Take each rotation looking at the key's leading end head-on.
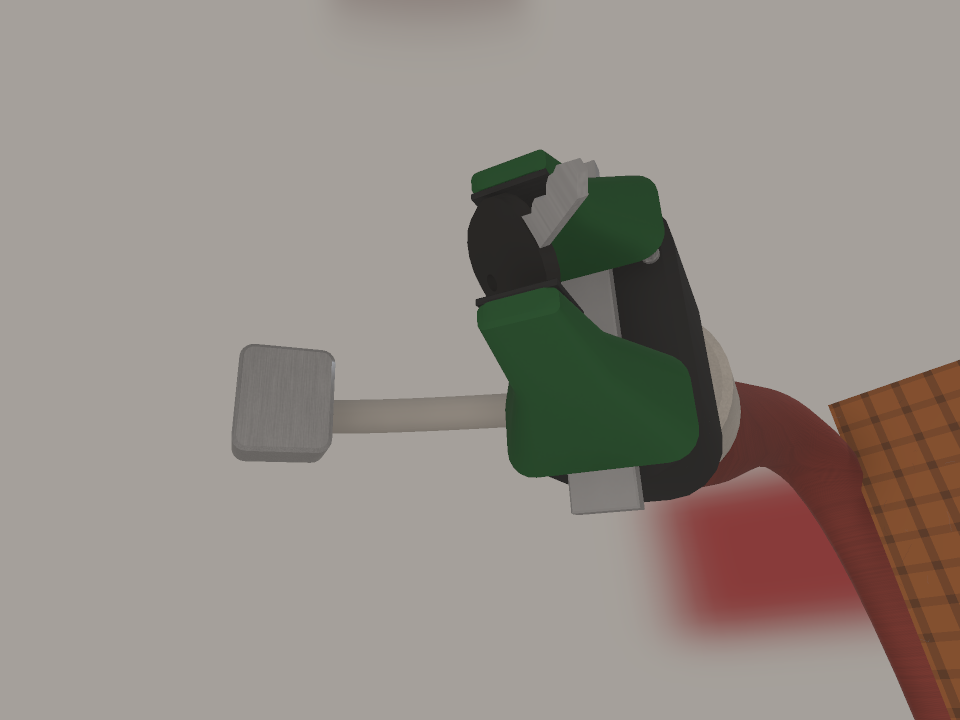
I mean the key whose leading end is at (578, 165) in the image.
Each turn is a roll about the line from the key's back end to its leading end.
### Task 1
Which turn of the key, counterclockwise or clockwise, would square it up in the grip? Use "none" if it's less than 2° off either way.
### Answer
clockwise
